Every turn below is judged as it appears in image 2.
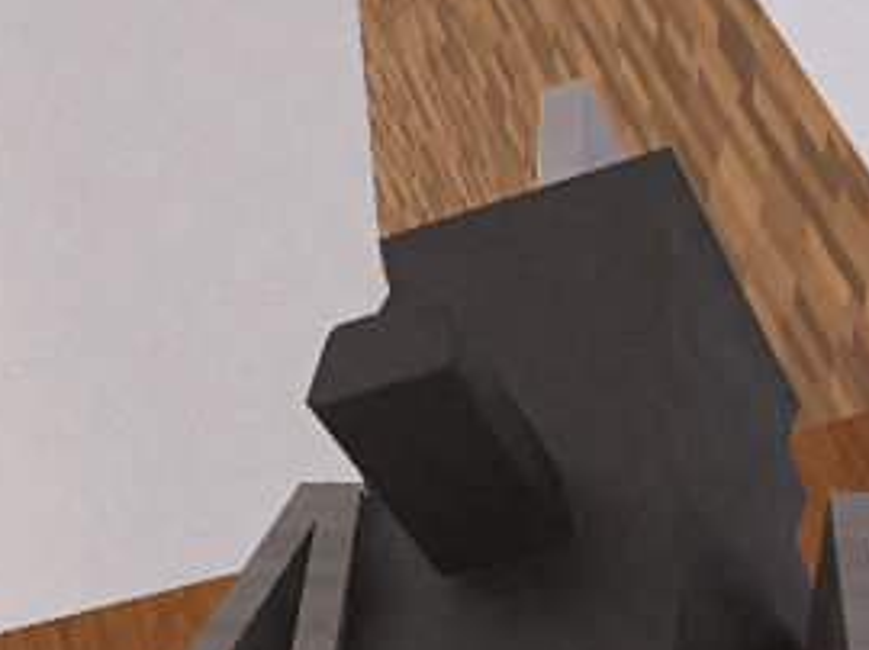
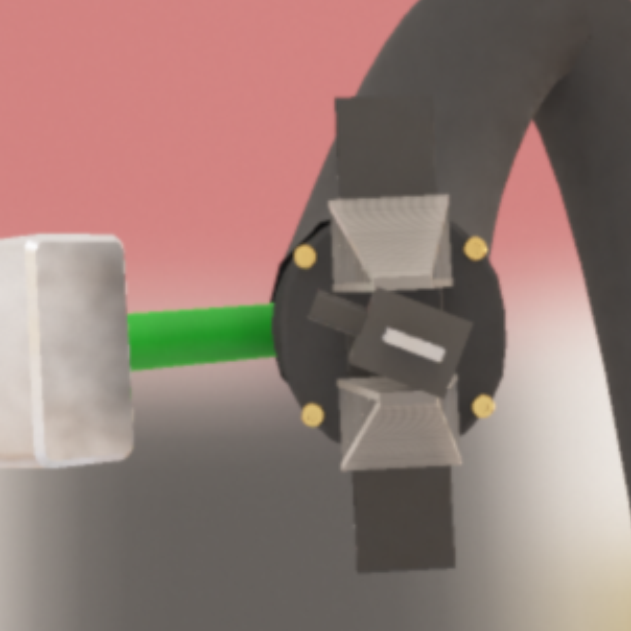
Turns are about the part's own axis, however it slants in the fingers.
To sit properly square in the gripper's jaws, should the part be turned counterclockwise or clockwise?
Counterclockwise
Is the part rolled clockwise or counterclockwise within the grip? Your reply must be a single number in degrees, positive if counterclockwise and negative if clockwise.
-24
